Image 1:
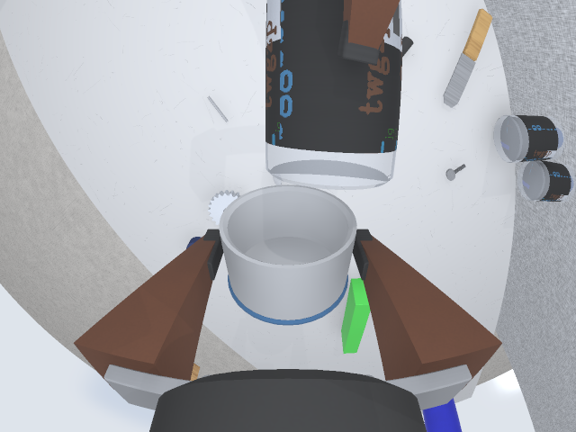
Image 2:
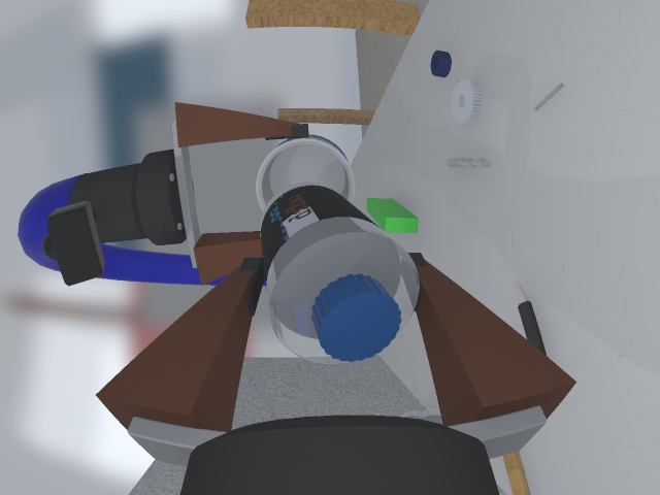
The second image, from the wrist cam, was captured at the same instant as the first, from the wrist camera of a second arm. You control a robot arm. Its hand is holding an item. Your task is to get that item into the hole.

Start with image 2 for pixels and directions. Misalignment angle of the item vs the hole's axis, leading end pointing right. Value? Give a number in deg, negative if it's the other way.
-12
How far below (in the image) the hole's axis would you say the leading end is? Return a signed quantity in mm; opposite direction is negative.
18.4
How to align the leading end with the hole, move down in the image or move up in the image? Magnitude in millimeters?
Up, 18.4 mm
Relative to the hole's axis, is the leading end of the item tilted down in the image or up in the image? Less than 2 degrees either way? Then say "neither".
neither
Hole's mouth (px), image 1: (287,218)
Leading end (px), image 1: (329,171)
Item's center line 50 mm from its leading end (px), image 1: (333,58)
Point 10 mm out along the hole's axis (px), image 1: (287,200)
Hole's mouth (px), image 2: (305,188)
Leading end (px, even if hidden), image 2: (306,226)
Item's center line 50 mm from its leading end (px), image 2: (324,260)
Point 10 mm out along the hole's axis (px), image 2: (304,191)
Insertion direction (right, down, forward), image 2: [-0.04, -0.39, 0.92]
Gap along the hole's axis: 24.9 mm
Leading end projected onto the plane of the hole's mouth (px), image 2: (307,214)
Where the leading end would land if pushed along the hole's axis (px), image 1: (325,217)
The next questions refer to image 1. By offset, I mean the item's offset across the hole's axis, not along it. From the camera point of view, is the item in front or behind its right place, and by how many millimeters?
Behind, 2.3 mm
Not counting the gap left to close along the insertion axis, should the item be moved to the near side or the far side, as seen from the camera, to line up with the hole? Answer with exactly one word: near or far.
near
